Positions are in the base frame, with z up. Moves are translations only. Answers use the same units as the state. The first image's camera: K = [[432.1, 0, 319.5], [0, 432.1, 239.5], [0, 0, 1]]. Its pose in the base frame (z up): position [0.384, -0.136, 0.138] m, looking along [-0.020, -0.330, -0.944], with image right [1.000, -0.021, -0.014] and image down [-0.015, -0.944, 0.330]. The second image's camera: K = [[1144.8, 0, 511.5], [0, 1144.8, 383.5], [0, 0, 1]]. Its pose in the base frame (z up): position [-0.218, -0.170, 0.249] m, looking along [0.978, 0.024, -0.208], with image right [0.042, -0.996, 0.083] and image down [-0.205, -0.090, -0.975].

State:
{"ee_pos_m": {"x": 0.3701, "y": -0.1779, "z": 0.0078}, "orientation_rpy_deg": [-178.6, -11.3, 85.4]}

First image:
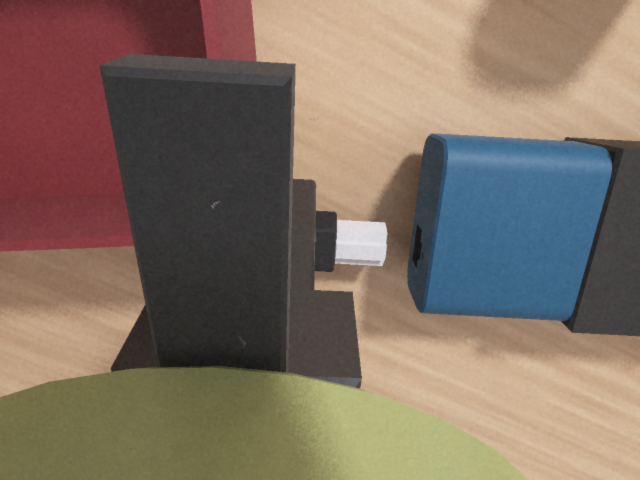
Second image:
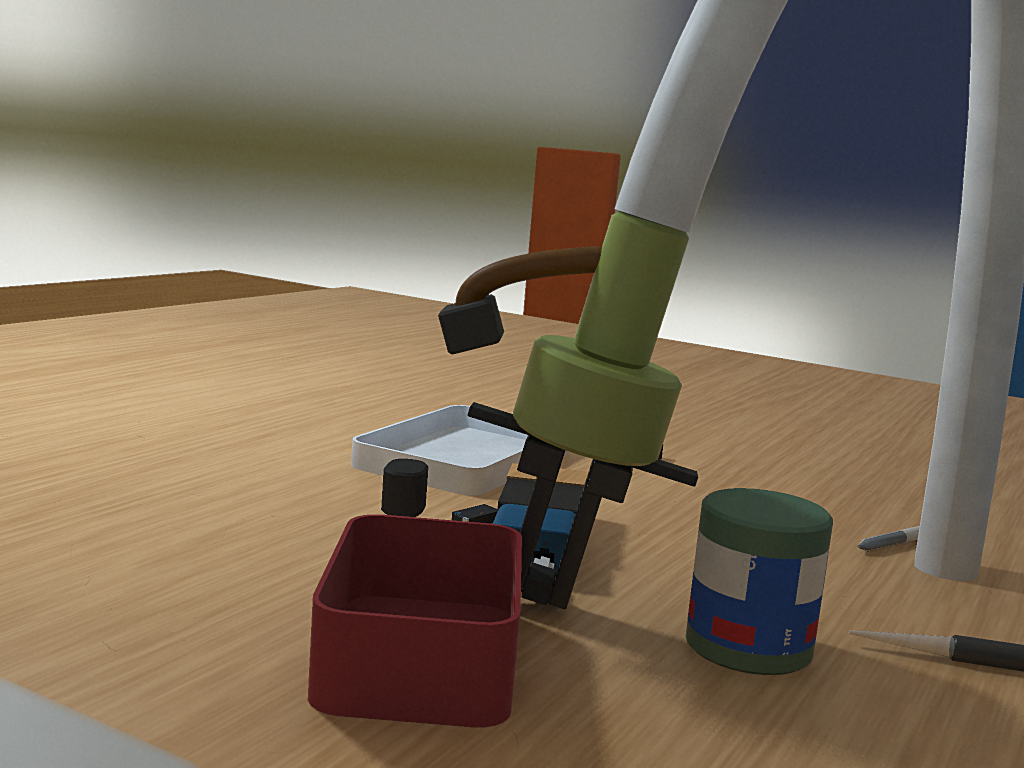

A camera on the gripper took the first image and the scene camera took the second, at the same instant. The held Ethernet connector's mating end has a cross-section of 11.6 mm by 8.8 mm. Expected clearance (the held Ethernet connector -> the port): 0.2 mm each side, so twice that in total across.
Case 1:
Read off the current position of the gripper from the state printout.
{"x": 0.3701, "y": -0.1779, "z": 0.0078}

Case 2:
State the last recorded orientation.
[-178.6, -11.3, 85.4]

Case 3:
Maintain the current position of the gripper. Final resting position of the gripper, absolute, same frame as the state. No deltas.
{"x": 0.3701, "y": -0.1779, "z": 0.0078}
